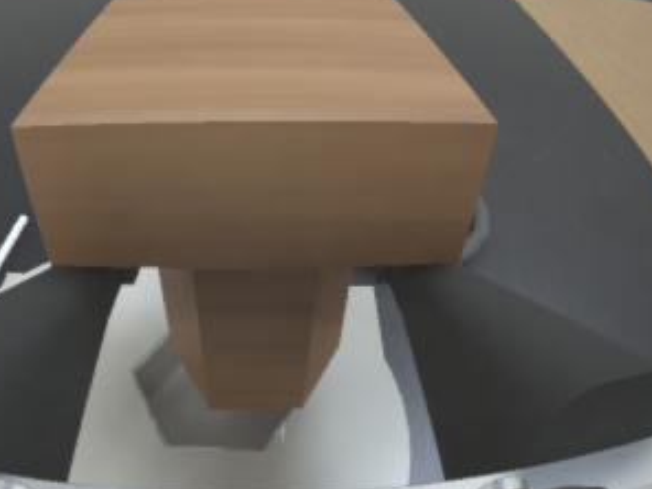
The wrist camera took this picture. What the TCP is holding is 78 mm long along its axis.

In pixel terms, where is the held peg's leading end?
(255, 347)
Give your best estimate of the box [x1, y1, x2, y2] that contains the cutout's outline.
[137, 316, 303, 447]
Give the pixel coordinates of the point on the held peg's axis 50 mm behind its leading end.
(254, 178)
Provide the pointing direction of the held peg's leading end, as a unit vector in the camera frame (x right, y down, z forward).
[0.01, 0.82, 0.57]
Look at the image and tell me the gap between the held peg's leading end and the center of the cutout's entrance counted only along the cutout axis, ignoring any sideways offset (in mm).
11 mm
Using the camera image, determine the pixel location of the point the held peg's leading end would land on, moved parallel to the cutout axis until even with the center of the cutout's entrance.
(255, 370)
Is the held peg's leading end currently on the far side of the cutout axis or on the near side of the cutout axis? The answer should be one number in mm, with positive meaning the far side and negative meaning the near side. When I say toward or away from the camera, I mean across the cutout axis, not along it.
1
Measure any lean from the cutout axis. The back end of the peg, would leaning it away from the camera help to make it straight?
No
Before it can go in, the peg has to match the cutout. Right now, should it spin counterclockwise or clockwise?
clockwise
